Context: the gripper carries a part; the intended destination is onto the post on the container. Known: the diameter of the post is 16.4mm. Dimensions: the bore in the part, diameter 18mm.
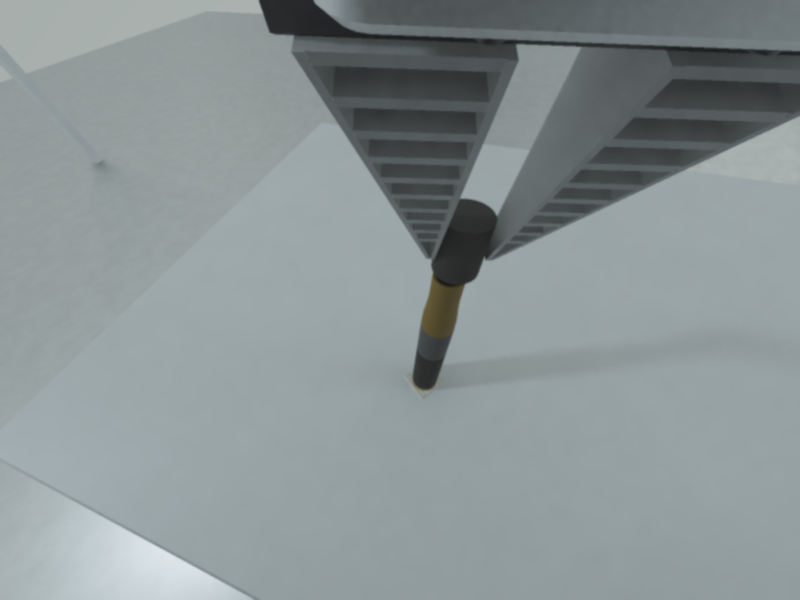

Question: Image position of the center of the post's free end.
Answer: (449, 276)

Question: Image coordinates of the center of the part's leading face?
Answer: (454, 267)

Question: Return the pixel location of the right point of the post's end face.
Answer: (466, 279)

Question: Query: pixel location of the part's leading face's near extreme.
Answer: (450, 284)

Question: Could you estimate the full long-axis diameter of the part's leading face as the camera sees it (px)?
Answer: 48 px

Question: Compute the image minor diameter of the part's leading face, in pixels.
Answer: 34 px

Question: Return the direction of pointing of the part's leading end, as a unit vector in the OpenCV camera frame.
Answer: [-0.03, 0.61, 0.79]

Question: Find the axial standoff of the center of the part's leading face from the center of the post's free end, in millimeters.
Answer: 4.7 mm

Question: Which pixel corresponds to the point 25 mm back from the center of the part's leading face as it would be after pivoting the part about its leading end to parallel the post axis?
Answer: (466, 222)

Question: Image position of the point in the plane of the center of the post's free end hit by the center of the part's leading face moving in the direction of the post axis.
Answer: (453, 273)
